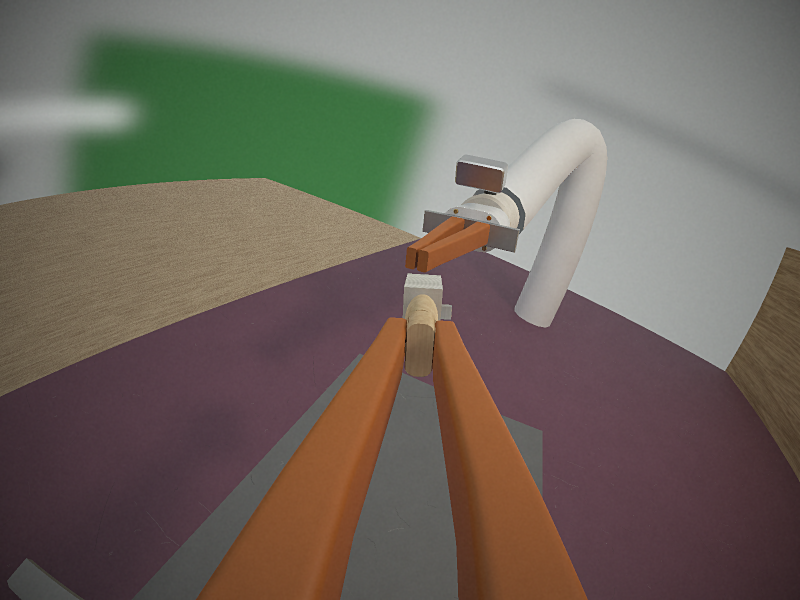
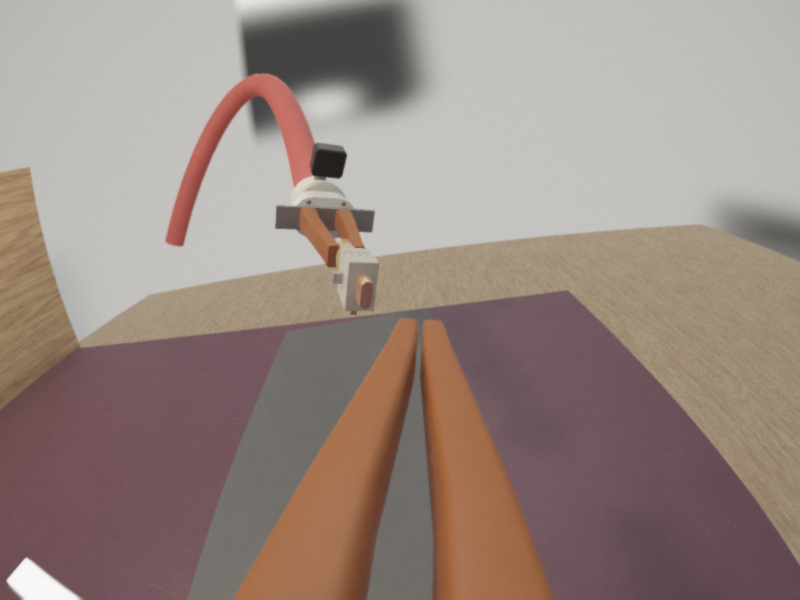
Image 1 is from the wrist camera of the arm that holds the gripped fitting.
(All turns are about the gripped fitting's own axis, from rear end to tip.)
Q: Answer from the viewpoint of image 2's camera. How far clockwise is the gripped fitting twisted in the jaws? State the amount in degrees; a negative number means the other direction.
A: 0
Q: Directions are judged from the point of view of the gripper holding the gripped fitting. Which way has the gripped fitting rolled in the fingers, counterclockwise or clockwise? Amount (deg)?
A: 0 degrees
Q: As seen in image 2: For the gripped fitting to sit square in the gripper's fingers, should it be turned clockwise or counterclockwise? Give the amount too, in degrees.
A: 0 degrees
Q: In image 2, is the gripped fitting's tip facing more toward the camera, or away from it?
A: toward
